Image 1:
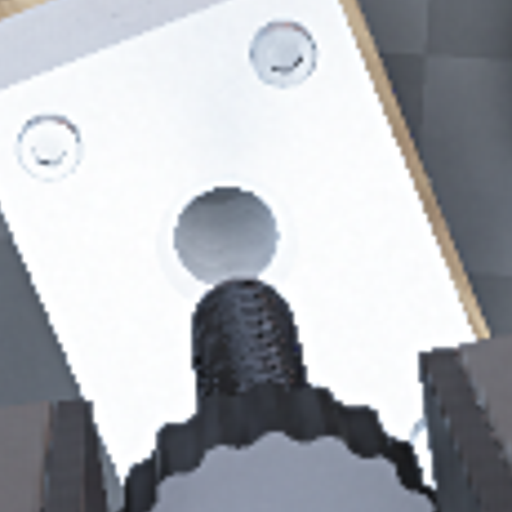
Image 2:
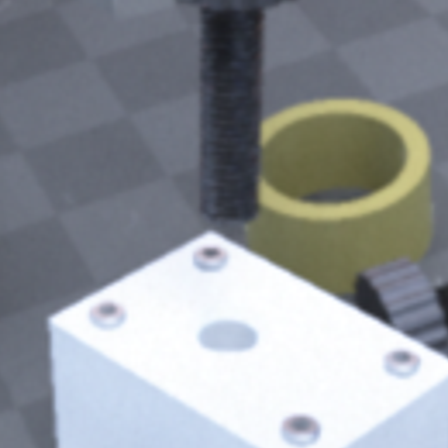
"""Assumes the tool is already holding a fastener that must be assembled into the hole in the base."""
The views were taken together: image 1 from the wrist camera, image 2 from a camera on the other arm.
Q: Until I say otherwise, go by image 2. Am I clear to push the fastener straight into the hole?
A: Yes. It's lined up and straight, so guide it straight in.
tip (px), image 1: (242, 326)
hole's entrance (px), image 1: (227, 243)
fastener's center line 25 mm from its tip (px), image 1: (266, 476)
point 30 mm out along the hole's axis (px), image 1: (250, 391)
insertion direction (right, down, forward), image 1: [-0.04, -0.20, 0.98]
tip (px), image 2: (229, 211)
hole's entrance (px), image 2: (228, 328)
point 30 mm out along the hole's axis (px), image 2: (229, 133)
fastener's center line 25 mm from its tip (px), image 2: (232, 35)
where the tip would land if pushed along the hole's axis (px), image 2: (228, 327)
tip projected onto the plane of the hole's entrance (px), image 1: (229, 241)
